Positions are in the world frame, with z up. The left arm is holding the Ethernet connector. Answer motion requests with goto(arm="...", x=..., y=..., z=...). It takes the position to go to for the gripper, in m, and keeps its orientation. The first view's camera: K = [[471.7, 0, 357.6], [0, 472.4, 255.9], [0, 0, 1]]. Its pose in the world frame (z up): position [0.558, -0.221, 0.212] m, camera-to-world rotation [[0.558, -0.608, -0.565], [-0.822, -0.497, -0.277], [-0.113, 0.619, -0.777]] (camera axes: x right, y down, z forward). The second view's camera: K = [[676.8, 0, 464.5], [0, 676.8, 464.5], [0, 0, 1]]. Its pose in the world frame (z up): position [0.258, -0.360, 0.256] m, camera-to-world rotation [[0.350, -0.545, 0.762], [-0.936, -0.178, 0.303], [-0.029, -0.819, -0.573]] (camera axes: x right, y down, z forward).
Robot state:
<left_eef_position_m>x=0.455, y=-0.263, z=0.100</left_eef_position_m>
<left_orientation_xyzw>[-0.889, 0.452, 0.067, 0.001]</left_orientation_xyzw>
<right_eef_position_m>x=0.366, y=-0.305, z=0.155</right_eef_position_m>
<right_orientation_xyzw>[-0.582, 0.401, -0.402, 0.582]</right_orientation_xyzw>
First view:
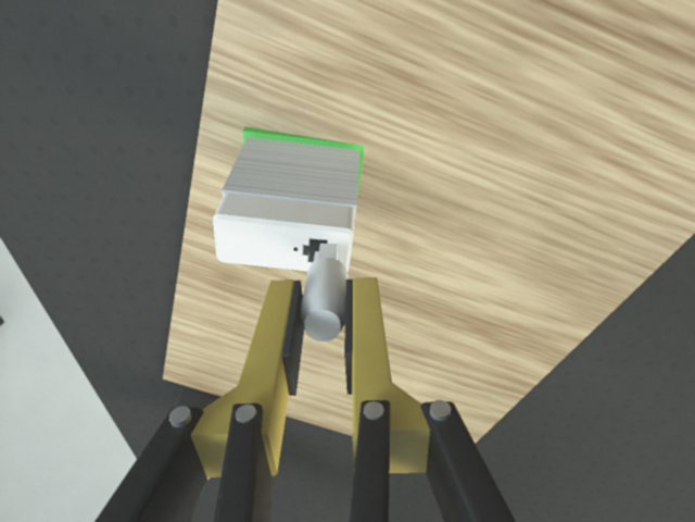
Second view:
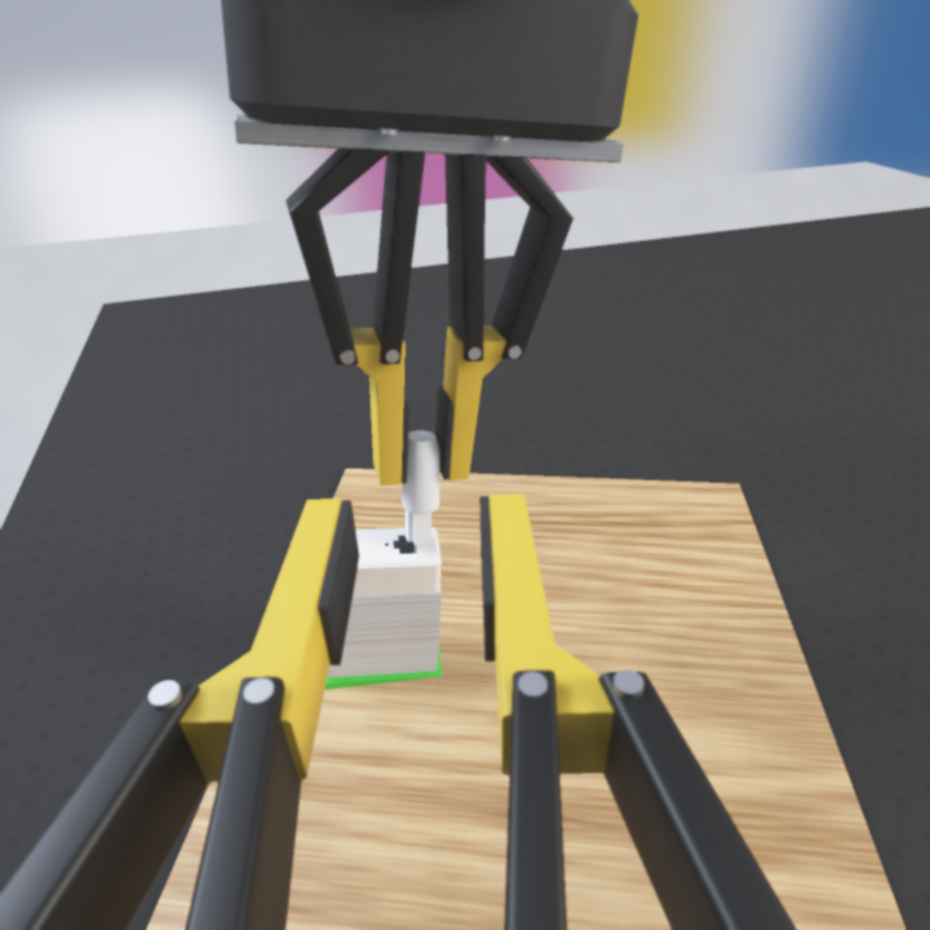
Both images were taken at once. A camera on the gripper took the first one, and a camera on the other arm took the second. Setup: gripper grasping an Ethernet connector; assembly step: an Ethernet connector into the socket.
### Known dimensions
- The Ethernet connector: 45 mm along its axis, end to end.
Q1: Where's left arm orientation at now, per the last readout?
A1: [-0.889, 0.452, 0.067, 0.001]
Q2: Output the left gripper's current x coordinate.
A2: 0.455
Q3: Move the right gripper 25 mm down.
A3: goto(arm="right", x=0.366, y=-0.305, z=0.130)
